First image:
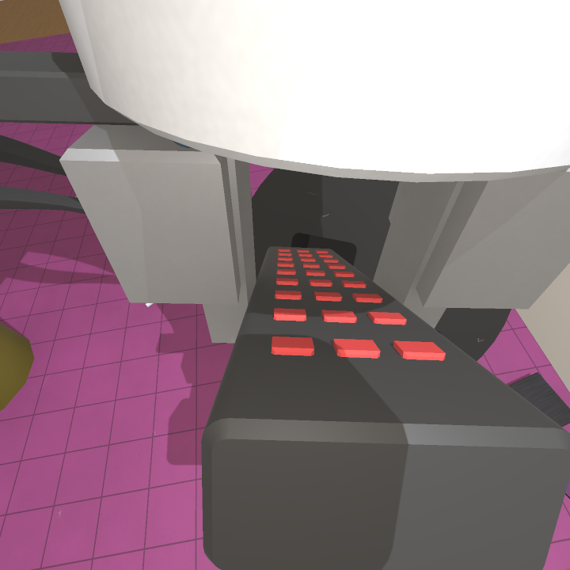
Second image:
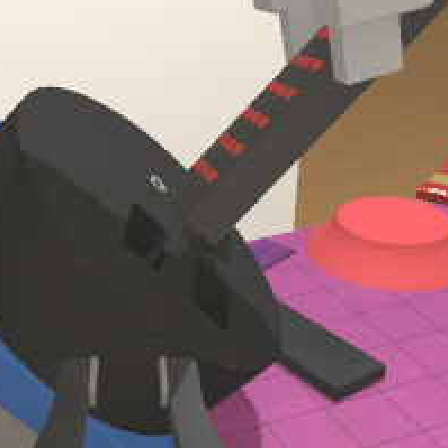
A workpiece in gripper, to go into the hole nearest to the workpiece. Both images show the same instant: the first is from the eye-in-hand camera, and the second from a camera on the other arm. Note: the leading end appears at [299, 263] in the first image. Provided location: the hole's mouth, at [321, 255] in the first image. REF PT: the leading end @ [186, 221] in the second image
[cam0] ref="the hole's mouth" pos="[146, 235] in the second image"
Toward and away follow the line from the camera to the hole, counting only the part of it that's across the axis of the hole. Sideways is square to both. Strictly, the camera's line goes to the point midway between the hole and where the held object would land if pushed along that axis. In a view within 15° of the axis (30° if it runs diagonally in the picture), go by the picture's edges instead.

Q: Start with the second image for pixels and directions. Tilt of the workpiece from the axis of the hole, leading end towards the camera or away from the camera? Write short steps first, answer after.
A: If it were straight, the workpiece would be seen about 70° from end-on
It's seen about 87° from end-on
Its tail end leans 87 - 70 = 17° away from the camera, so its leading end points towards the camera
=> towards
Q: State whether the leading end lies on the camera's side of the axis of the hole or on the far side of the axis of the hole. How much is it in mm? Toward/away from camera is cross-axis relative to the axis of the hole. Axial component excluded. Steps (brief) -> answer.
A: Leading end at [186, 221], hole at [146, 235]
Gap along the axis ≈ 17.0 mm
Pushed straight in, it lands at [152, 251]
Its miss has a component of 5.8 px towards the camera
Scale that way ≈ 1.09 px/mm
Offset = 5.8 / 1.09 = 5.3 mm
=> 5.3 mm to the camera's side
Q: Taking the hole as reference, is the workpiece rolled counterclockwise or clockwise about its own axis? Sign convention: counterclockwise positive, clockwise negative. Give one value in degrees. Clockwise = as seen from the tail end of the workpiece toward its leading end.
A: 7
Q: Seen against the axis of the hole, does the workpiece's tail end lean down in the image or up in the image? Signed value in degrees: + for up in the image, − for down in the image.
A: 5
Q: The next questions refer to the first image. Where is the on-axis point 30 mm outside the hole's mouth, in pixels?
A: [309, 260]
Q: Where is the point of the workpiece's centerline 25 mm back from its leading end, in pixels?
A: [303, 273]
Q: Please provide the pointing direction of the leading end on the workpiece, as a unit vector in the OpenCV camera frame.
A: [-0.01, -0.23, 0.97]
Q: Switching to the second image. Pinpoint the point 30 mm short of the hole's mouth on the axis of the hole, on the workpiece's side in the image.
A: [206, 181]
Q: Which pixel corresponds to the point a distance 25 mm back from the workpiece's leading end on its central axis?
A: [237, 168]
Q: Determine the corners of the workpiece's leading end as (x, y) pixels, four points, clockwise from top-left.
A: [164, 198], [189, 220], [211, 247], [184, 222]
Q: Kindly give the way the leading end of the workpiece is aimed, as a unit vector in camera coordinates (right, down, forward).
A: [-0.68, 0.72, 0.15]
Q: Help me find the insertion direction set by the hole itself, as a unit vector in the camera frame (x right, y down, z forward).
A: [-0.67, 0.60, 0.43]
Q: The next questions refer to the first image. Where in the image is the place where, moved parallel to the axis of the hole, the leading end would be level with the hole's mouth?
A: [307, 260]
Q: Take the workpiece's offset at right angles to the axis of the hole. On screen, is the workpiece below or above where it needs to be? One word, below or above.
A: below
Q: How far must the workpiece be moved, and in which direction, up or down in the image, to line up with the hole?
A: 2.8 mm up
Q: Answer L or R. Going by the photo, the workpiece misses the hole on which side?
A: L
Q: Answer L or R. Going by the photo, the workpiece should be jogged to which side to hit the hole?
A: R
